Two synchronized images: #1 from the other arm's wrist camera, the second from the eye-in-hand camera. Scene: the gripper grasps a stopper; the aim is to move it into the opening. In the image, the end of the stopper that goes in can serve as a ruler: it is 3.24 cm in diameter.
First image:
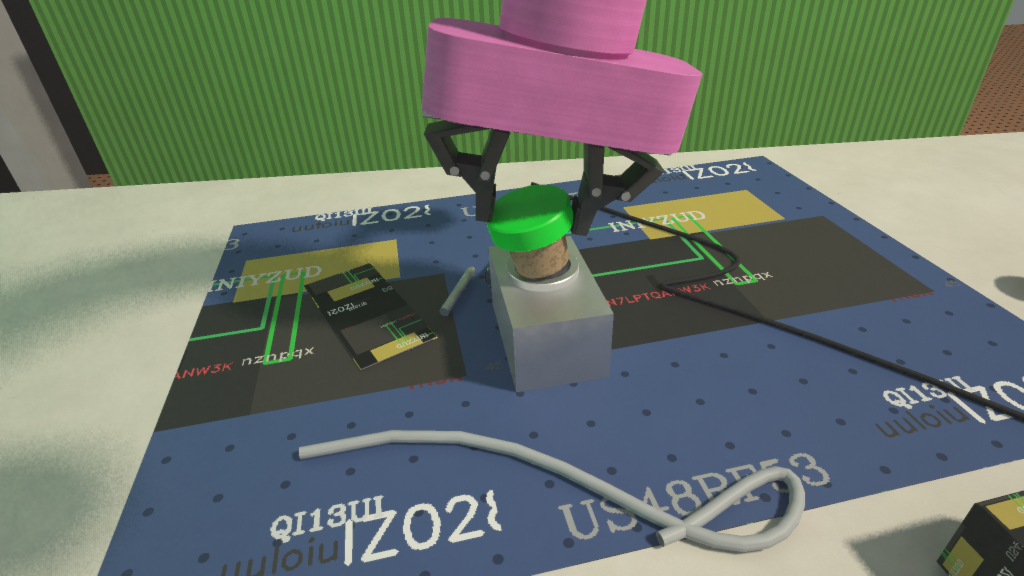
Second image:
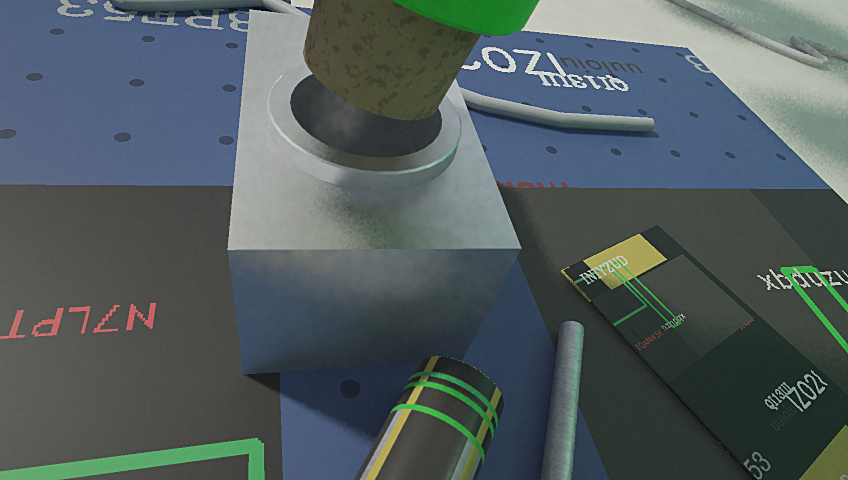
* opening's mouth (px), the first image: [542, 264]
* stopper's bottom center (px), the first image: [542, 260]
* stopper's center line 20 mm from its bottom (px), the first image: [533, 231]
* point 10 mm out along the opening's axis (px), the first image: [542, 248]
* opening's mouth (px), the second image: [368, 108]
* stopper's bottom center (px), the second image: [373, 75]
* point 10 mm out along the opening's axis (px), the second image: [374, 65]
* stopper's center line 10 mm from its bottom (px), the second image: [391, 32]
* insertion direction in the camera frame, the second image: [-0.20, 0.66, 0.73]
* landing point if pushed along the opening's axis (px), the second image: [370, 96]
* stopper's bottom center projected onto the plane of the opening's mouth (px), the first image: [542, 268]
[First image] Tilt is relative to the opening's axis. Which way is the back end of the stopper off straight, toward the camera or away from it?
Toward the camera, by 4°.
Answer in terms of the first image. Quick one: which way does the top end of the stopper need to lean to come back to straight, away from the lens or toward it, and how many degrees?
Away from the lens, 4°
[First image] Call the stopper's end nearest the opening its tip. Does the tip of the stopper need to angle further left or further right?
Further left
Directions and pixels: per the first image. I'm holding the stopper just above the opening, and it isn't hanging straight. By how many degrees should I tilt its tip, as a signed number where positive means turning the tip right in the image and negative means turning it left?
-12°
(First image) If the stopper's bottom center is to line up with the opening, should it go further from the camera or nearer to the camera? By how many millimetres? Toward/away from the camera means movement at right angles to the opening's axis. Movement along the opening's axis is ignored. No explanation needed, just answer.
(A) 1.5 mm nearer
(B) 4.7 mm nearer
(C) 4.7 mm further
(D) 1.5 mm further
C
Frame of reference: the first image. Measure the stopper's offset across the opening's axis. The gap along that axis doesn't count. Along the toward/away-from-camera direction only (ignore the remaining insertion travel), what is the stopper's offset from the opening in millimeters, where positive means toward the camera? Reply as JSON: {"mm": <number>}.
{"mm": 4.7}
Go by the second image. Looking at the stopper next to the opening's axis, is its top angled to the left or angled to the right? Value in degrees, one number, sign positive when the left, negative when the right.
-13
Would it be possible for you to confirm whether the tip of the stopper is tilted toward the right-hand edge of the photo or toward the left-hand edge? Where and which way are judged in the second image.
It is tilted toward the left-hand edge.
